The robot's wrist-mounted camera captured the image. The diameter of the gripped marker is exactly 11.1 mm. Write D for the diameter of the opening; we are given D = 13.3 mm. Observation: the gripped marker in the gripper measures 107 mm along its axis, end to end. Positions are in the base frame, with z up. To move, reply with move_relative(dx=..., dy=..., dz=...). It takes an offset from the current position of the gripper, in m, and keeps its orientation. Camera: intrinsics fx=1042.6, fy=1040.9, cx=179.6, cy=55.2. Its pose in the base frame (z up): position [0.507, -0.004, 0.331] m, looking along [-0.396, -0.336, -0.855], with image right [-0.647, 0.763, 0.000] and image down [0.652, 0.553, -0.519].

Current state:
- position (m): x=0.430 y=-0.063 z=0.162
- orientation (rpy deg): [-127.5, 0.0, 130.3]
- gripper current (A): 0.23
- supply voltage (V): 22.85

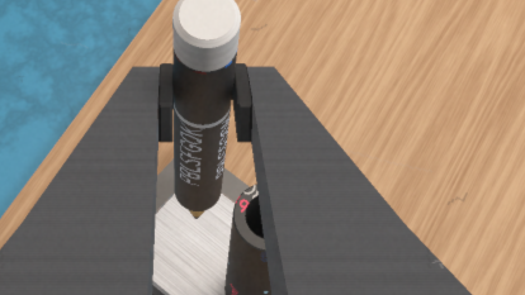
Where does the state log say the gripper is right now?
x=0.430 y=-0.063 z=0.162
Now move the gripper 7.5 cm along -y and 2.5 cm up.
move_relative(dx=0.000, dy=-0.075, dz=0.025)
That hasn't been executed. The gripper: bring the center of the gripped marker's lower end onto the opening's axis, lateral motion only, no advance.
move_relative(dx=-0.015, dy=0.013, dz=0.000)
